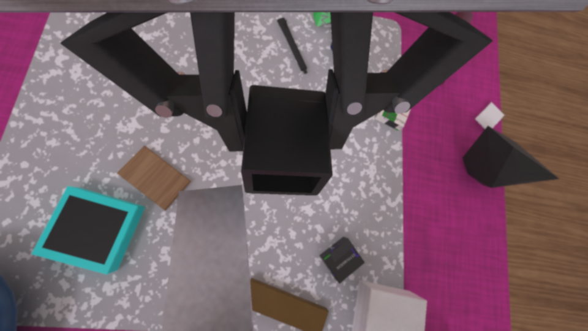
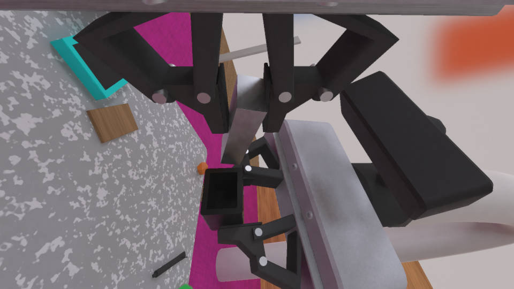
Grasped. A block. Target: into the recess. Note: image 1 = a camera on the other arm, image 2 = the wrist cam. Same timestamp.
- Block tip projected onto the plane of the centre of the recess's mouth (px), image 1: (217, 177)
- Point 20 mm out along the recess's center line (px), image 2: (218, 172)
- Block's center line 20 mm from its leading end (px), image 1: (213, 268)
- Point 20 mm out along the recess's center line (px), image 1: (284, 246)
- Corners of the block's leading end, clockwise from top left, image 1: (179, 191), (241, 184), (244, 203), (189, 210)
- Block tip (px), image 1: (214, 198)

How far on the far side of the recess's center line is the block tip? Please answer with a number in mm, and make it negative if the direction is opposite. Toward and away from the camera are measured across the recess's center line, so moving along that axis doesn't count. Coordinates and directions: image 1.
-3

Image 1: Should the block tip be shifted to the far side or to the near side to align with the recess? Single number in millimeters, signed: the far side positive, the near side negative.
3

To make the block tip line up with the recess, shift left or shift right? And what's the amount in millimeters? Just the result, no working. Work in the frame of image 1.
22 mm right
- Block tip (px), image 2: (230, 151)
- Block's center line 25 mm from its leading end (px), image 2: (238, 130)
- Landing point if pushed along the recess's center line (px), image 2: (231, 157)

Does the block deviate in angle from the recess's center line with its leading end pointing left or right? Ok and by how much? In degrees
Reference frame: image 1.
8 degrees left

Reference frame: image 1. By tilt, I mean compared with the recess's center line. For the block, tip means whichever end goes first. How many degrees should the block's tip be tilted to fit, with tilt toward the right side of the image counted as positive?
8°
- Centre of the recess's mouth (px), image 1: (284, 184)

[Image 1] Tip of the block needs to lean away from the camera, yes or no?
No

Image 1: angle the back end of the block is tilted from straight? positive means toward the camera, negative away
+14°
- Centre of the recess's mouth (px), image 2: (222, 189)
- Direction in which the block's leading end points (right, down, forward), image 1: [-0.20, -0.78, 0.59]

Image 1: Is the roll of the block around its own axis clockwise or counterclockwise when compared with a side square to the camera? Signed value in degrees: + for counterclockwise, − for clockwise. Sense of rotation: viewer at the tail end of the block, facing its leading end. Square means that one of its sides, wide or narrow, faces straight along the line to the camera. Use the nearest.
9
